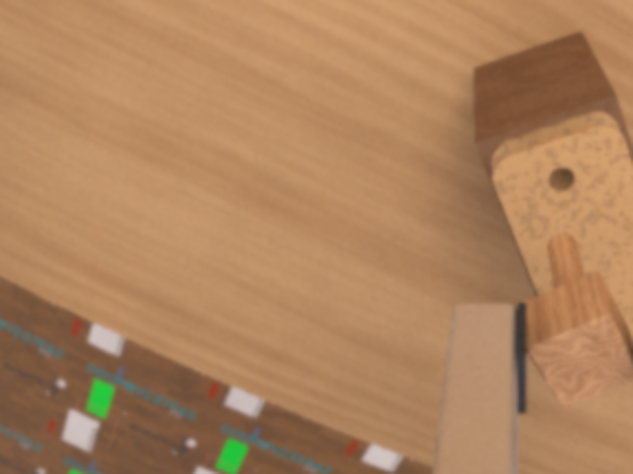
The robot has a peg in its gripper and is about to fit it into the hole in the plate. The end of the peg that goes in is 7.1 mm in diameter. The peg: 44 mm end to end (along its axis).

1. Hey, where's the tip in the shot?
(562, 246)

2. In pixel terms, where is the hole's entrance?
(561, 179)

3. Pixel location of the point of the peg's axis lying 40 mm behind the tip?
(583, 352)

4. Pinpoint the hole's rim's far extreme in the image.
(564, 191)

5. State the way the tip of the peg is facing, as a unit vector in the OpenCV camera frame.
[-0.06, -0.49, 0.87]

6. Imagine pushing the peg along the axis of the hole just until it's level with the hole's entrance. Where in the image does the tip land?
(541, 151)

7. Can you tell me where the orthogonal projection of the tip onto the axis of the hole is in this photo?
(587, 279)

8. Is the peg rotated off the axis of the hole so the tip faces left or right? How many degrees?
right, 1 deg

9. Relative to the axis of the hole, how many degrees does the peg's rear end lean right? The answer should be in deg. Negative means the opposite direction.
-1

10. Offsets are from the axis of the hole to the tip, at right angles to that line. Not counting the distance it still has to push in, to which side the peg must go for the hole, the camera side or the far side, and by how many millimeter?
To the far side, 11 mm.

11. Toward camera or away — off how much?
11 mm toward the camera.

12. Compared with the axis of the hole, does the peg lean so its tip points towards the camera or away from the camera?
towards
